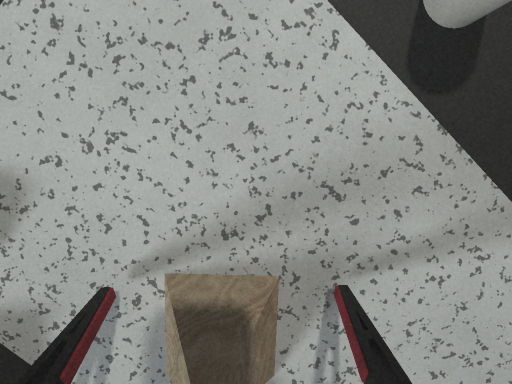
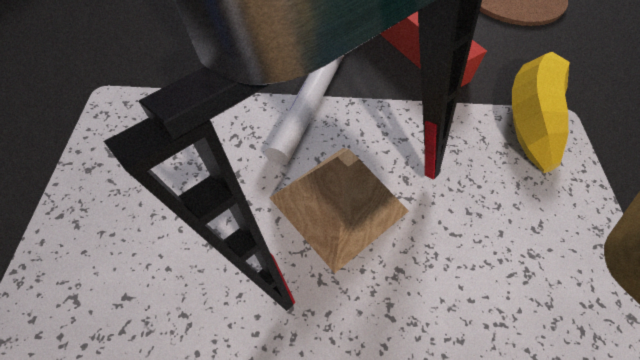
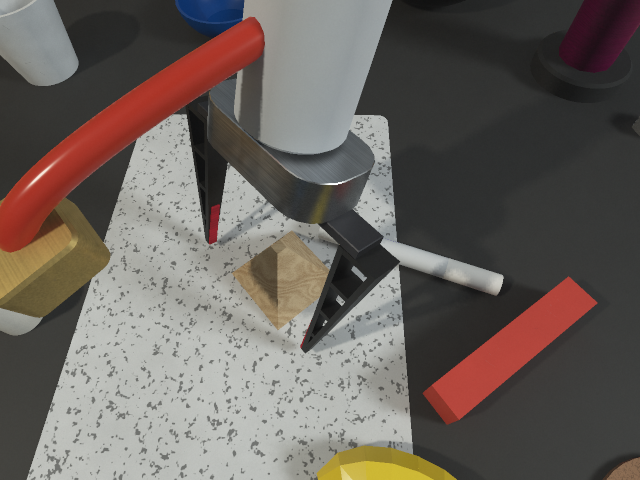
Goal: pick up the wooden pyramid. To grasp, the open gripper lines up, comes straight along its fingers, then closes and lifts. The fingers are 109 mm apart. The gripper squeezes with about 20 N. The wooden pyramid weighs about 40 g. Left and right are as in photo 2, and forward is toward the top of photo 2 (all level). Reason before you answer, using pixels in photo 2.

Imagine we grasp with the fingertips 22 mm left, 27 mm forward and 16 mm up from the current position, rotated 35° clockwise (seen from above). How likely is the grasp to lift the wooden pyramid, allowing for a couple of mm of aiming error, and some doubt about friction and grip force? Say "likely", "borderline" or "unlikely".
Open fingertips: (228, 182) and (423, 167)
Their height above the table: 24 mm
Way in: clear.
The fingers overlap it by 18 mm from their tips.
They meet a corner or a slope.
That's too steep for friction to hold.
Answer: unlikely
